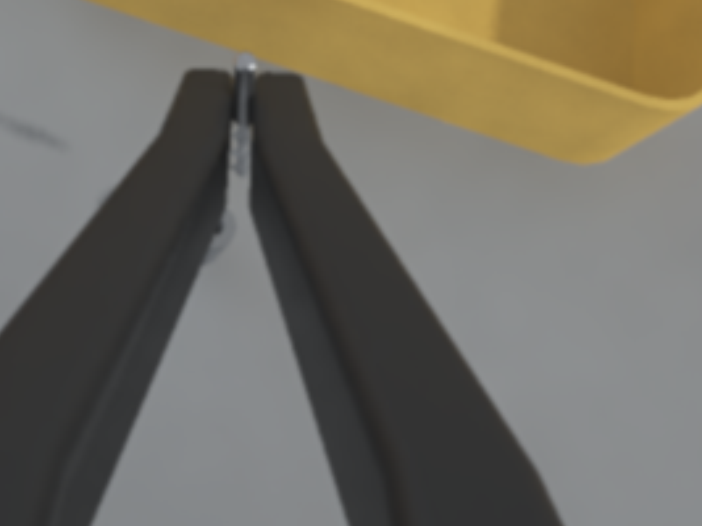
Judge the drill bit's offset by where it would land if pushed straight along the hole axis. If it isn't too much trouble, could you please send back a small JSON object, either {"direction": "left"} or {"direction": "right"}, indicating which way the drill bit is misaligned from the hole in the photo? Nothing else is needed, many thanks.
{"direction": "right"}

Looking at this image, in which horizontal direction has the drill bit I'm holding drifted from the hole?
To the right.

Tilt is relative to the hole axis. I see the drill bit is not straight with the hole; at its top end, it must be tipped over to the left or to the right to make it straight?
It must be tipped to the right.

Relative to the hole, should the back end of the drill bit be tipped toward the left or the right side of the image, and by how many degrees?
Toward the right side, 12 degrees

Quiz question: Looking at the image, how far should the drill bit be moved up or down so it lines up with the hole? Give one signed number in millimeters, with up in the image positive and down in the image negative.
-7.4 mm
